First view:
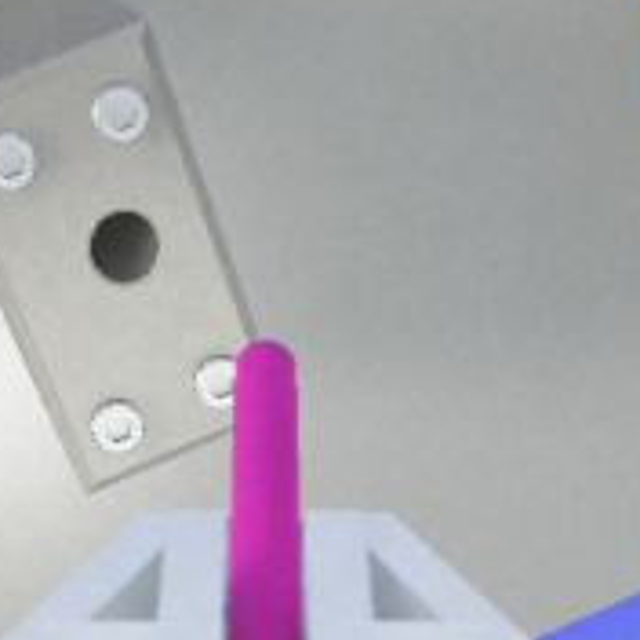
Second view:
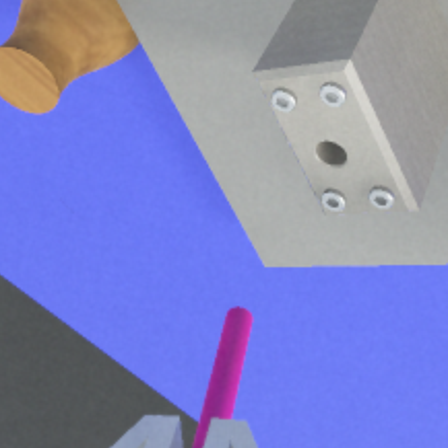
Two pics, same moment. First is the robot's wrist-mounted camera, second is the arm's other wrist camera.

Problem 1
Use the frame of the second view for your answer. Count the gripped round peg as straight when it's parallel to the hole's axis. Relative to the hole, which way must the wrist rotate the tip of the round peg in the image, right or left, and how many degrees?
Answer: Right, 8 degrees
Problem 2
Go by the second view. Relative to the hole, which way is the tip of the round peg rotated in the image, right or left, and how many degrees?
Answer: Left, 8 degrees
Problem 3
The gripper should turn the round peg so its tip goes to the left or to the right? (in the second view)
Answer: So the tip goes to the right.
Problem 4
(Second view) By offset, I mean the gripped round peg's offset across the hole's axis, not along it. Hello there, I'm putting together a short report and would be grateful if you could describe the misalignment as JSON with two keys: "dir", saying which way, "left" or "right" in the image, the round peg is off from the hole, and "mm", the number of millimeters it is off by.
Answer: {"dir": "left", "mm": 2.5}
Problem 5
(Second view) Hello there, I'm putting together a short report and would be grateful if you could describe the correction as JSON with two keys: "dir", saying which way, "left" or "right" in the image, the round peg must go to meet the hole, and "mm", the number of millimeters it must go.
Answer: {"dir": "right", "mm": 2.5}
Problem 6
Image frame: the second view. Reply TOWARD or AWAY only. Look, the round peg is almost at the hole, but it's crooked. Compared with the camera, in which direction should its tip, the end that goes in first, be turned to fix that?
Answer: TOWARD
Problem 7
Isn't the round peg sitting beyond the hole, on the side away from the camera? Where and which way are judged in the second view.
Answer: Yes
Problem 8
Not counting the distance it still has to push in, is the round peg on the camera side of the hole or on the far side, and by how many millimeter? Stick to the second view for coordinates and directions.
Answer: On the far side, 1.0 mm.
